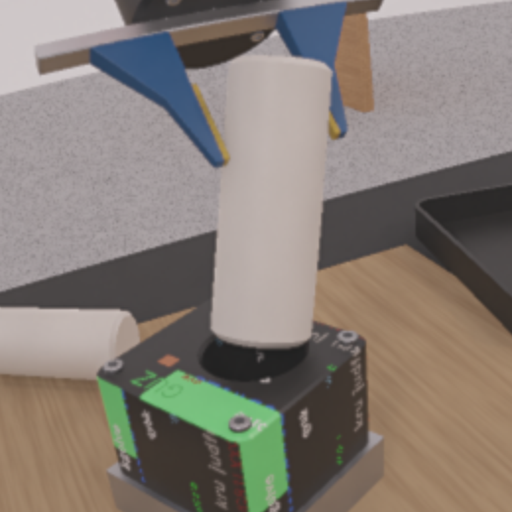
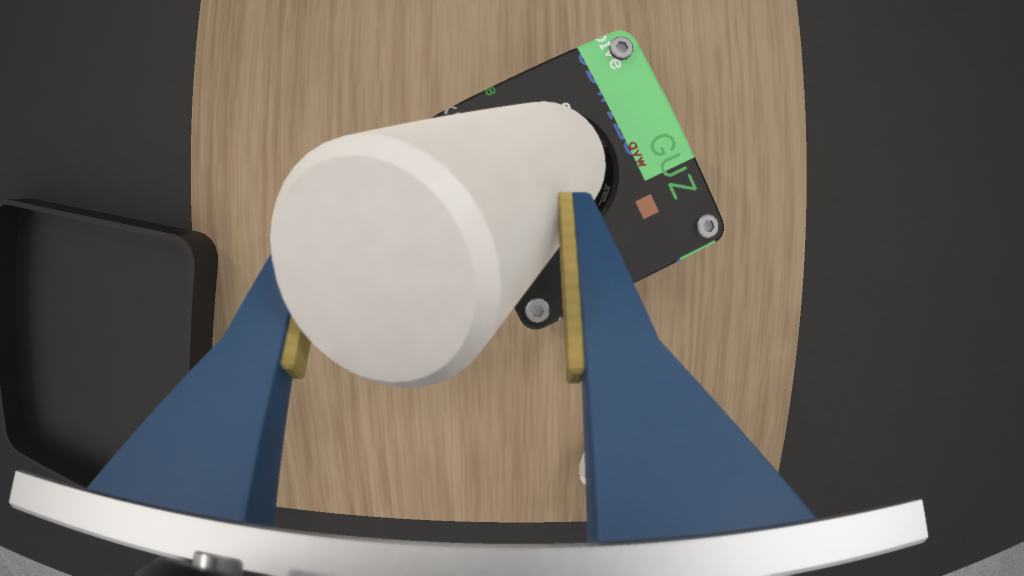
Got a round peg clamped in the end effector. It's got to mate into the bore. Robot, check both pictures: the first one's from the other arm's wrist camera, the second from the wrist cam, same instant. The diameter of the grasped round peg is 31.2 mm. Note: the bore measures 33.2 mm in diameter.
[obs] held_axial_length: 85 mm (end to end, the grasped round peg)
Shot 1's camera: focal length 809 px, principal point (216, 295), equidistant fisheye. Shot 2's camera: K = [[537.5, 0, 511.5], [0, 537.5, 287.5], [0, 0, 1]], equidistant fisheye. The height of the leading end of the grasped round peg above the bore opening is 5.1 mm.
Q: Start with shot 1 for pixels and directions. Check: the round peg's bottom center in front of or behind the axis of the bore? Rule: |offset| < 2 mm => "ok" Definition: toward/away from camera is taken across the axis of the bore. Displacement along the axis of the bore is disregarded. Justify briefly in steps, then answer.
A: Bottom at (260, 337), bore at (253, 349)
Gap along the axis ≈ 5.1 mm
Pushed straight in, it lands at (262, 351)
Its miss has a component of 2.6 px toward the viewer
Scale that way ≈ 1.68 px/mm
Offset = 2.6 / 1.68 = 1.5 mm
So: ok
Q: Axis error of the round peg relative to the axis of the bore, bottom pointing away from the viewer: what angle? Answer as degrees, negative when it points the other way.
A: -18
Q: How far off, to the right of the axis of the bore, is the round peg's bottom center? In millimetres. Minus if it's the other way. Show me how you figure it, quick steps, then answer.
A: Bottom at (260, 337), bore at (253, 349)
Gap along the axis ≈ 5.1 mm
Pushed straight in, it lands at (262, 351)
Its miss has a component of 8.8 px to the right
Scale that way ≈ 3.17 px/mm
Offset = 8.8 / 3.17 = 2.8 mm
So: 2.8
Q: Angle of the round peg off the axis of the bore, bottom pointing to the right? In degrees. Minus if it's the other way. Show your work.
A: Bottom at (260, 337)
50 mm back along its center line: (272, 176)
If it were straight, that would be at (242, 186)
The difference has a component of 32.7 px to the right
At about 3.41 px/mm, that's 32.7 / 3.41 = 9.6 mm
Its top leans asin(9.6 / 50) = 11° that way, so its bottom points to the left
So: -11
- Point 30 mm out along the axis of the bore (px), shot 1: (242, 264)
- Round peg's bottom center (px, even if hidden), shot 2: (545, 162)
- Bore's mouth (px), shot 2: (552, 172)
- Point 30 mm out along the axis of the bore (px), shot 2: (561, 163)
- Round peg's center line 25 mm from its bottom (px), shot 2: (517, 179)
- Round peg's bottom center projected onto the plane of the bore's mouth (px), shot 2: (544, 163)
